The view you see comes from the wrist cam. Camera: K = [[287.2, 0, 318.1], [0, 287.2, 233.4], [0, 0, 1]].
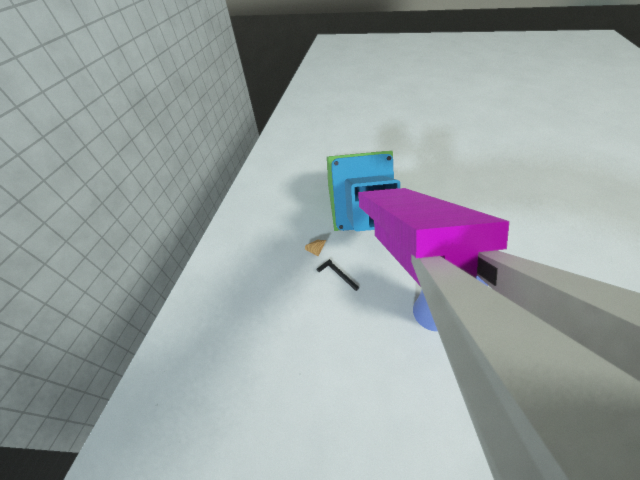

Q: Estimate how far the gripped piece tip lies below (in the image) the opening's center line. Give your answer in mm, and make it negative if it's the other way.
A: 0.1
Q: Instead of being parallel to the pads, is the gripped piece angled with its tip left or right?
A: left
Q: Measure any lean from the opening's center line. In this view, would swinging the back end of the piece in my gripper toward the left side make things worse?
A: No
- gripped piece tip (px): [382, 213]
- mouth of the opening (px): [376, 206]
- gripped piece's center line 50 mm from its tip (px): [400, 226]
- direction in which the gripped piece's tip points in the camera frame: [-0.05, -0.26, 0.96]
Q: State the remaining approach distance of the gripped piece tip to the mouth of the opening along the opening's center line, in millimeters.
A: Hard to tell at this size: probably 31 to 62 mm. A closer look would settle it.
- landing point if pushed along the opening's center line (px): [374, 206]
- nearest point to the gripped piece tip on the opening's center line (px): [384, 212]
